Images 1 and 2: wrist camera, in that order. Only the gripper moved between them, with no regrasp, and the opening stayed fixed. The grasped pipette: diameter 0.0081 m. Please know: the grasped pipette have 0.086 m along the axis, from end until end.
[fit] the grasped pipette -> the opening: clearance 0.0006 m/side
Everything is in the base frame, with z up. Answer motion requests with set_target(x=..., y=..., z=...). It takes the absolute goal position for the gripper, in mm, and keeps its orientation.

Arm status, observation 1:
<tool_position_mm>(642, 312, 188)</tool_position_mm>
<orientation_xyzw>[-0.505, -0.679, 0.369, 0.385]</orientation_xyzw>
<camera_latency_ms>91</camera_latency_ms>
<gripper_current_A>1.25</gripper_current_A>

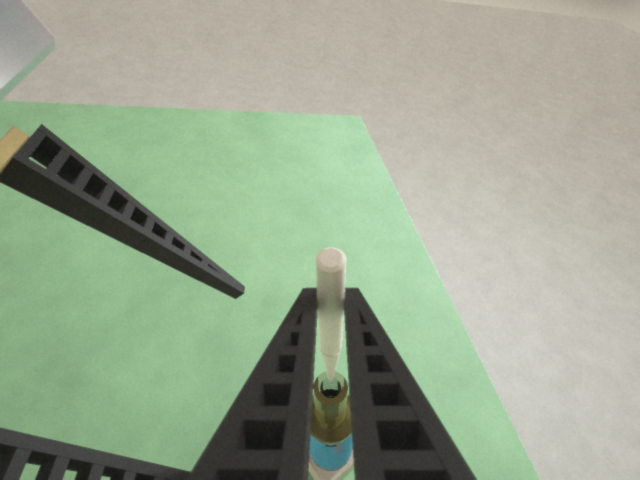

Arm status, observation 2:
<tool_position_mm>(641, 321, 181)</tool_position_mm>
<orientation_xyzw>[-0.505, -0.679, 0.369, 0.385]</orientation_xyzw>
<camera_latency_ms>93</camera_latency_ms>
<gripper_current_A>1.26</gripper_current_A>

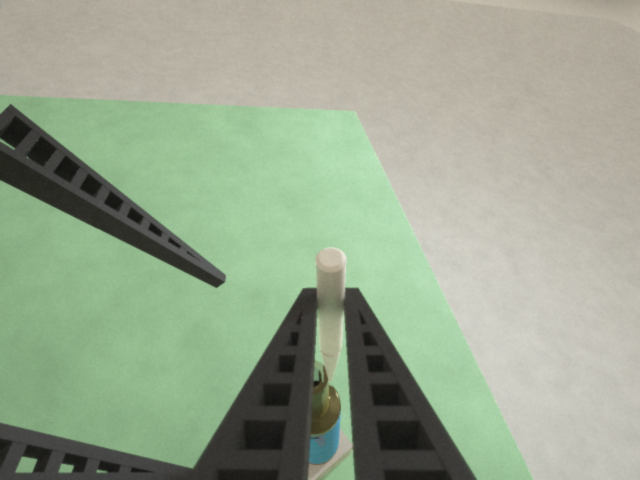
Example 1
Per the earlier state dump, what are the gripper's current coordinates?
(641, 321, 181)
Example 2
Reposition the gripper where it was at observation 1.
set_target(x=642, y=312, z=188)
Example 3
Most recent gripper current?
1.26 A
